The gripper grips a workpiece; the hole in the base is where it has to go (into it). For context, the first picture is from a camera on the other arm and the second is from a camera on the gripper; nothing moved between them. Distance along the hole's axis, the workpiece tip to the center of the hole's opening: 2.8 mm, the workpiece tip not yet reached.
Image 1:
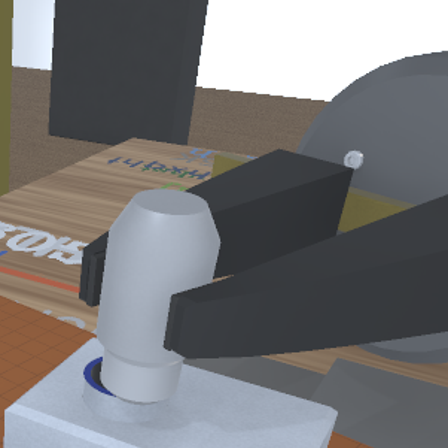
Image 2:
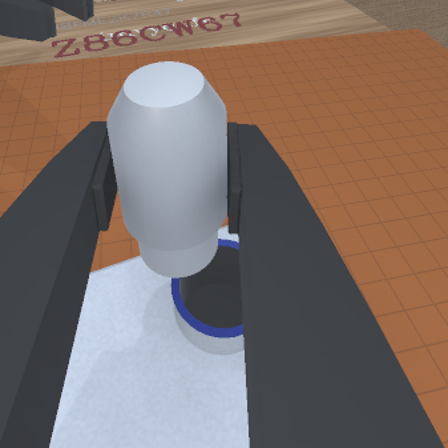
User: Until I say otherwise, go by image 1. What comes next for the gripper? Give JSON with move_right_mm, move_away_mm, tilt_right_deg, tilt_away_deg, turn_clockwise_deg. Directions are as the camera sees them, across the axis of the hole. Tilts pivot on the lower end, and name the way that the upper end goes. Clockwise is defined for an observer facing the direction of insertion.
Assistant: {"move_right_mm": -2.5, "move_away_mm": 10.9, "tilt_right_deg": -2, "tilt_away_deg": 2, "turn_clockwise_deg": 0}
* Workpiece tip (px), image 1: (137, 389)
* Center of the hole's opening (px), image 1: (128, 375)
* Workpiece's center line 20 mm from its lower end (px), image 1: (150, 312)
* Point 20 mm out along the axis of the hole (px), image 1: (137, 300)
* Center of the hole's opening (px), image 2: (221, 283)
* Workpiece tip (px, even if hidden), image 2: (179, 248)
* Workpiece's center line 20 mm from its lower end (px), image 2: (173, 182)
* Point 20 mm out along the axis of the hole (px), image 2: (225, 219)
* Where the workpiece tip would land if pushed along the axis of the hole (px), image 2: (179, 256)
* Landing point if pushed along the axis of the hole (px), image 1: (135, 400)
